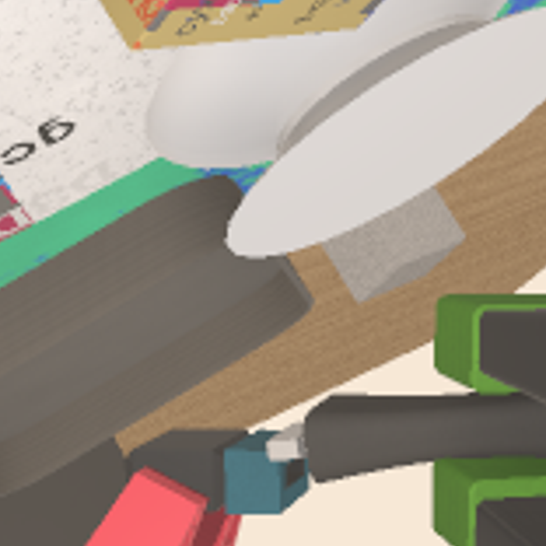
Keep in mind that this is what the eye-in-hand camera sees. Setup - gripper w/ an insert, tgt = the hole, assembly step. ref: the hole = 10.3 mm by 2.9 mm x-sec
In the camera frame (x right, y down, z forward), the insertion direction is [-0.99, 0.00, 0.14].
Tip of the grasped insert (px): (280, 441)
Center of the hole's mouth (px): (295, 470)
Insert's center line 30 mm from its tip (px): (484, 423)
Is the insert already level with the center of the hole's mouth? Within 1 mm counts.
Yes
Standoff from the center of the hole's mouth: 0.0008 m
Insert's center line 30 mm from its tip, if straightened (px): (490, 443)
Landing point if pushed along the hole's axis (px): (275, 441)
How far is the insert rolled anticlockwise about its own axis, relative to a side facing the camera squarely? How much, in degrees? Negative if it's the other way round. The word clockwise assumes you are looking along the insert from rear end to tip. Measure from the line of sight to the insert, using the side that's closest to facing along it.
14
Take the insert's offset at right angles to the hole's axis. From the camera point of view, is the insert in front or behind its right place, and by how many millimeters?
In front, 10.7 mm
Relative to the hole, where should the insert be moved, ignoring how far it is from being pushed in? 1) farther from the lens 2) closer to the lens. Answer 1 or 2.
1
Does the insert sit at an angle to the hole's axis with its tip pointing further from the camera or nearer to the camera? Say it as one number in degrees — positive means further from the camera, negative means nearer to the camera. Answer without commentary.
8
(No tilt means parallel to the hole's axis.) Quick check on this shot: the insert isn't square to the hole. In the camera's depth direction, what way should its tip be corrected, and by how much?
Toward the camera, 8°
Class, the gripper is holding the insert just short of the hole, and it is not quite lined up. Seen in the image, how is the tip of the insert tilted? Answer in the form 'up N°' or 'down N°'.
down 5°
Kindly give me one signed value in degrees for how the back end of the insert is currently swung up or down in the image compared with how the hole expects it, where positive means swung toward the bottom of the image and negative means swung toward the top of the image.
-5°
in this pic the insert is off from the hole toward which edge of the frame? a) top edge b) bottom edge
a
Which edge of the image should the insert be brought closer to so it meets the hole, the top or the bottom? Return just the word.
bottom
